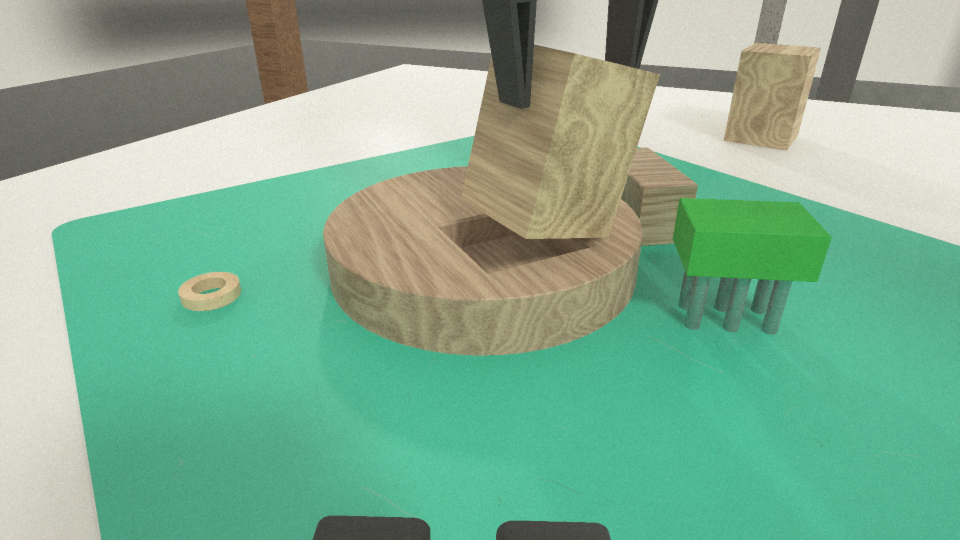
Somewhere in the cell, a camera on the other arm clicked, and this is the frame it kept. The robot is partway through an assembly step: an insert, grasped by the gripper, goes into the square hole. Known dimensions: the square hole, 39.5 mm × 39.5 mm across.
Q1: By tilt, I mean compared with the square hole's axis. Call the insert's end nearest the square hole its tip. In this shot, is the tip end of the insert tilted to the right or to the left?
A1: It's tilted to the left.
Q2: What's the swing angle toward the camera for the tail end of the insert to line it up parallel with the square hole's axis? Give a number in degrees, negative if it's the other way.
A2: +8
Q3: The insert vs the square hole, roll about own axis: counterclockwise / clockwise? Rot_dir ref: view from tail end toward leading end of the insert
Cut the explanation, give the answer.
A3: counterclockwise
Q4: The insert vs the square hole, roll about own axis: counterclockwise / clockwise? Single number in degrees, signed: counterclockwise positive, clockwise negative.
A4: +7
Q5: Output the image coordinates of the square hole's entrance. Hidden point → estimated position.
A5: (512,234)
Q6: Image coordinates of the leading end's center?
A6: (533,217)
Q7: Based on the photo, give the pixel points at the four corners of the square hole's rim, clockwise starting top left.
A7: (438,224), (531,205), (592,245), (488,271)
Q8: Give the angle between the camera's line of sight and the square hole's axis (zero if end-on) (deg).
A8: 64°
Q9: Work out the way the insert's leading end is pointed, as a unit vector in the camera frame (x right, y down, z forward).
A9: [-0.21, 0.91, 0.36]
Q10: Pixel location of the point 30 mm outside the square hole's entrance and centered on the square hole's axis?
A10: (514,151)
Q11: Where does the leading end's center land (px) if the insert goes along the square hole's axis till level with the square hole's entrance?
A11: (533,235)
